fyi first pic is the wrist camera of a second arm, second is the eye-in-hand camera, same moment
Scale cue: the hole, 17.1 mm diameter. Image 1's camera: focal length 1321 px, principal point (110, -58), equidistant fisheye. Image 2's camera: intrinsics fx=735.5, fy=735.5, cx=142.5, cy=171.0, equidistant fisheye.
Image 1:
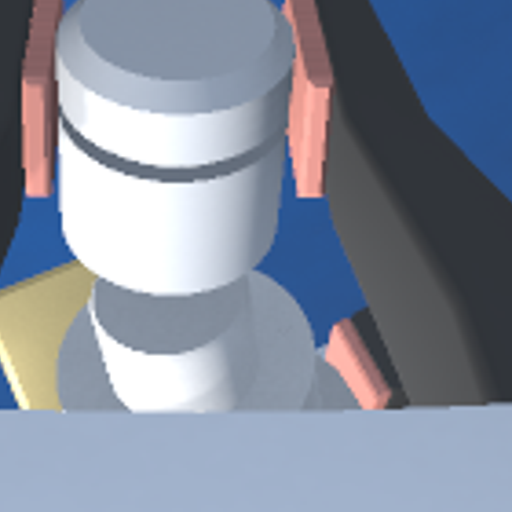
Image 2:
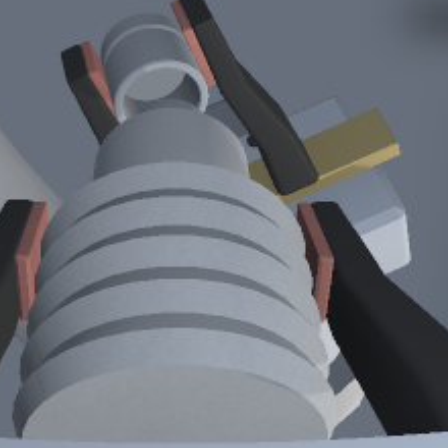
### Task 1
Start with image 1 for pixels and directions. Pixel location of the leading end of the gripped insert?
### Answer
(168, 291)
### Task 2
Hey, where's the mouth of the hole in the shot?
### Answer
(169, 218)
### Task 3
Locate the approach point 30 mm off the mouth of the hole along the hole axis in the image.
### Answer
(160, 405)
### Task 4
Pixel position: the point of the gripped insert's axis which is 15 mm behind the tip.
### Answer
(186, 367)
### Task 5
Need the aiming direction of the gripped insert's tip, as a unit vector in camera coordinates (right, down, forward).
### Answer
[-0.16, -0.77, -0.62]
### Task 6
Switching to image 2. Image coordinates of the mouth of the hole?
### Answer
(161, 102)
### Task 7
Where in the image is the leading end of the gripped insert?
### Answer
(170, 132)
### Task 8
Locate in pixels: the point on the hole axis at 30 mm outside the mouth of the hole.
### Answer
(193, 193)
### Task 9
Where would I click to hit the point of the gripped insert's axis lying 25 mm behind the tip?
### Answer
(171, 212)
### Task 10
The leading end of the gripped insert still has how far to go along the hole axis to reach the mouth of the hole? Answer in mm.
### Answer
10.9 mm
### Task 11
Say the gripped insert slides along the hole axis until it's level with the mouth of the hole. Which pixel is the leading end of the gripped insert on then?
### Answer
(160, 102)
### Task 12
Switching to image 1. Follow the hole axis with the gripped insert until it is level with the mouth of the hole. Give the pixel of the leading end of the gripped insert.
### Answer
(172, 216)
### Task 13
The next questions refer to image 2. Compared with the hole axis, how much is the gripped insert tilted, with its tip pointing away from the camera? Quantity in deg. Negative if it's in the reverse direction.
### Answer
5
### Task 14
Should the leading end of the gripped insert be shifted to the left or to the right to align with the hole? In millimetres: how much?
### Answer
0.3 mm right
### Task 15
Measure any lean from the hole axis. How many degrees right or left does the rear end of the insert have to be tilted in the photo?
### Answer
10° right.
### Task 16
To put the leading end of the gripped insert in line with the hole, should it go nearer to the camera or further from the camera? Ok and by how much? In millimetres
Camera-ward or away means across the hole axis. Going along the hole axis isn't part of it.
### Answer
0.3 mm further
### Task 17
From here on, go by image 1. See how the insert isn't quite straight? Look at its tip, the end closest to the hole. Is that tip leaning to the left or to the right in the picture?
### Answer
Left
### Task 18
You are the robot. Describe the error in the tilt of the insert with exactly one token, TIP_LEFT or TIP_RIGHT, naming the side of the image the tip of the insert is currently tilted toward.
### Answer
TIP_LEFT
